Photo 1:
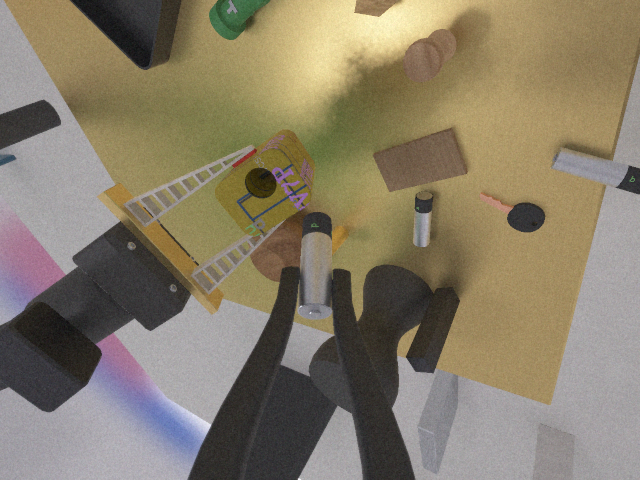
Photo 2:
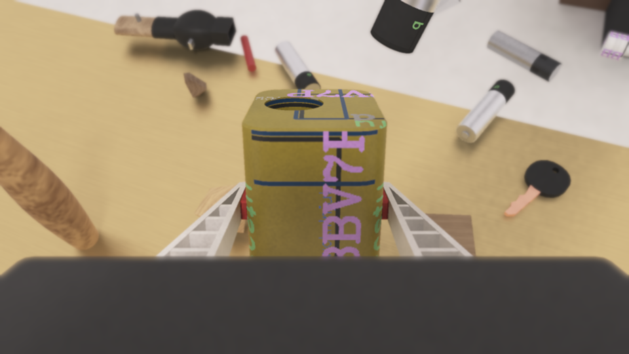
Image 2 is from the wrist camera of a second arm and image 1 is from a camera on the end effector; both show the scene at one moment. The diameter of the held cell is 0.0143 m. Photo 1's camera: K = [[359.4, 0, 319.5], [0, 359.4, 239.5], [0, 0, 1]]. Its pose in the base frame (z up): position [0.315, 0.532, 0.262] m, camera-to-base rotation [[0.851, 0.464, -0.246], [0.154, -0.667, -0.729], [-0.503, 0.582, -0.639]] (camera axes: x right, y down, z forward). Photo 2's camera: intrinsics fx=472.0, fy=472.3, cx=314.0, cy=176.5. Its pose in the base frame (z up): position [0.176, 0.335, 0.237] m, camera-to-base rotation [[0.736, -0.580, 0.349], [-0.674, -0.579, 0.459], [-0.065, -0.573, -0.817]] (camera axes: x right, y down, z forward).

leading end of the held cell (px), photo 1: (317, 221)
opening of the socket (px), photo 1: (260, 183)
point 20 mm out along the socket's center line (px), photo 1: (253, 196)
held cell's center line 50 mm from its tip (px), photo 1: (314, 312)
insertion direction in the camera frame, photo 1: [0.02, -0.44, 0.90]
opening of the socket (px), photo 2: (294, 103)
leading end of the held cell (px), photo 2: (391, 42)
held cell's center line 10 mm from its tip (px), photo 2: (407, 10)
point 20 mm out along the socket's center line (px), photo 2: (292, 28)
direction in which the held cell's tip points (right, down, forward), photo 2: [-0.36, 0.75, 0.56]
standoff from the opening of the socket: 15 mm
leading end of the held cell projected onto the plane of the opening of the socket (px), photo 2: (388, 90)
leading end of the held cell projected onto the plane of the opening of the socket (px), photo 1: (318, 210)
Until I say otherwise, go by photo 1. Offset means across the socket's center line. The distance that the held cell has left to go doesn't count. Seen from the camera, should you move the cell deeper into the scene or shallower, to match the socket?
Shallower
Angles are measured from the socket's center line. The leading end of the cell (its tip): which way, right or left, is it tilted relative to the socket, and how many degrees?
Left, 7.7°
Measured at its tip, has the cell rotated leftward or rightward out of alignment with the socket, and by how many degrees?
Leftward, 7.7°
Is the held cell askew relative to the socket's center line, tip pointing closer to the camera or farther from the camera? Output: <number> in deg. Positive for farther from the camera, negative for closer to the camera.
-24.2
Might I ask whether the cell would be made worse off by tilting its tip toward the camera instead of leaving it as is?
Yes
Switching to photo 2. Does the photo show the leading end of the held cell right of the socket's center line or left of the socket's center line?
right
